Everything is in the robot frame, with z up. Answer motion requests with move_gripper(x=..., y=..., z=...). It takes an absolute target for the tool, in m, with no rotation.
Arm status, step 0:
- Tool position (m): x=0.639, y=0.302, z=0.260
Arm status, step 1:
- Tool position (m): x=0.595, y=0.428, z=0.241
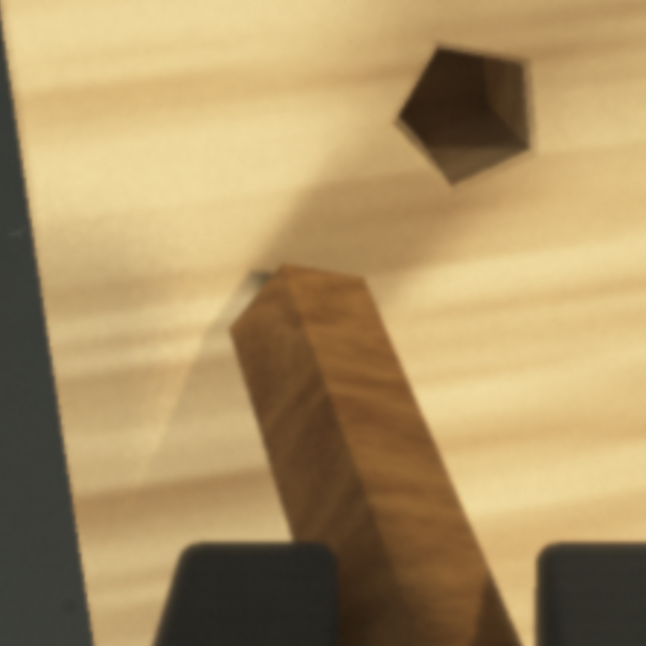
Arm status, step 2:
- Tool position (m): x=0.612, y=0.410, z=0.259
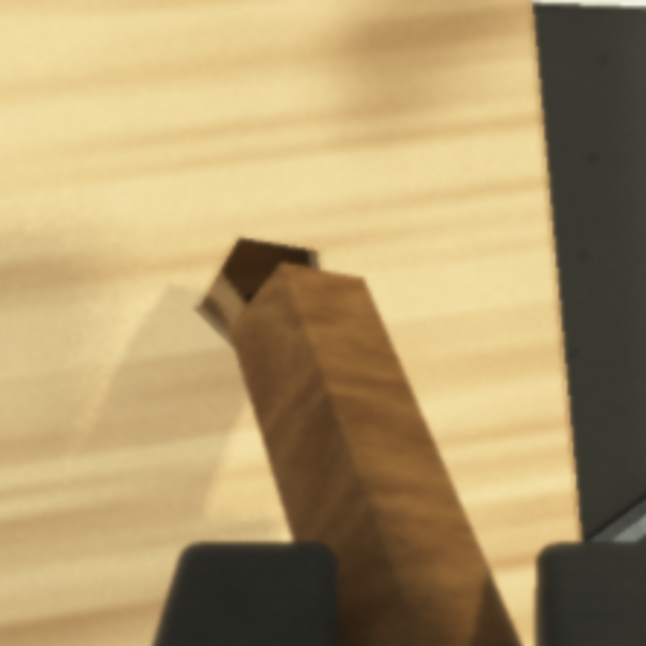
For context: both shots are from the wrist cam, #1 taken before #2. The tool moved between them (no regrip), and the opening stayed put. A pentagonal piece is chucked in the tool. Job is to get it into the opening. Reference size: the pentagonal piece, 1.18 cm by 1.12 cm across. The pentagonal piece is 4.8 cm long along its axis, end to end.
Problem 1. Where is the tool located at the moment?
x=0.612, y=0.410, z=0.259
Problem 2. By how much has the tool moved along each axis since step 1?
x=0.017, y=-0.018, z=0.018
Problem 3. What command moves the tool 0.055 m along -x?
move_gripper(x=0.557, y=0.410, z=0.259)
